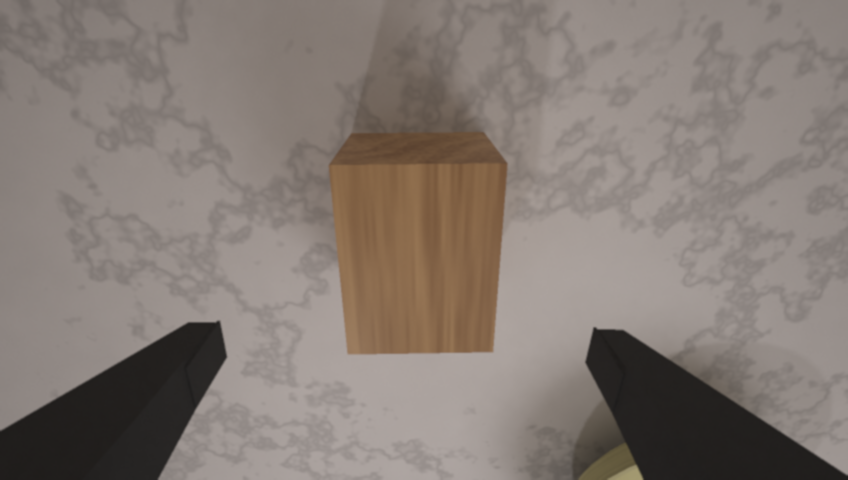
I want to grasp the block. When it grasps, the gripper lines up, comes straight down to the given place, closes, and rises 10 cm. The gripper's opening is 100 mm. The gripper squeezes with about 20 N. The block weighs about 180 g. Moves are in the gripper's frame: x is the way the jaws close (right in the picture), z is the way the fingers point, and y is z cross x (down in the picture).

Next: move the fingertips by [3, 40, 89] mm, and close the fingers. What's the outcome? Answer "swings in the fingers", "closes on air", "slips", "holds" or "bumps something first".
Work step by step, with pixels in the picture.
Open fingertips: [315, 291] and [515, 295]
Their height above the table: 21 mm
Way in: clear.
The fingers overlap it by 37 mm from their tips.
Width at the pads: 62 mm
Once gripped, the pads press on it head-on.
Weight: about 180 g
Center of mass: [419, 237], 37 mm horizontally from the middle of where it's gripped
The pads can hold that.
Answer: holds

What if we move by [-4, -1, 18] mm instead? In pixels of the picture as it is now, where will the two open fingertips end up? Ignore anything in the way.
[235, 299] and [557, 305]
